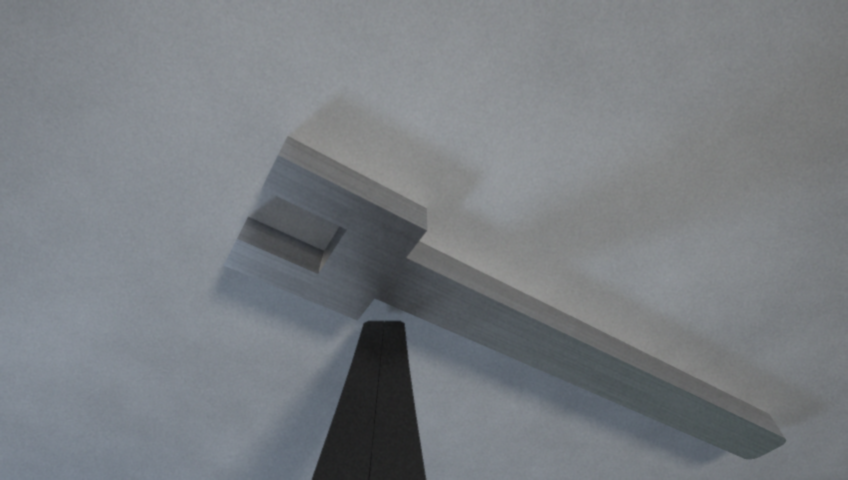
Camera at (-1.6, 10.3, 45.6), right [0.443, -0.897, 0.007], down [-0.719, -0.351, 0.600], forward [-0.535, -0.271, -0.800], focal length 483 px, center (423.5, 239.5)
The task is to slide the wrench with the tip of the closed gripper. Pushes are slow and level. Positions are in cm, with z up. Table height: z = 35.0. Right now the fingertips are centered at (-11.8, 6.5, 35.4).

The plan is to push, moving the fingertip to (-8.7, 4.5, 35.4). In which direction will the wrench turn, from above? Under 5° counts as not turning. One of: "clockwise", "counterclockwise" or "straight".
clockwise
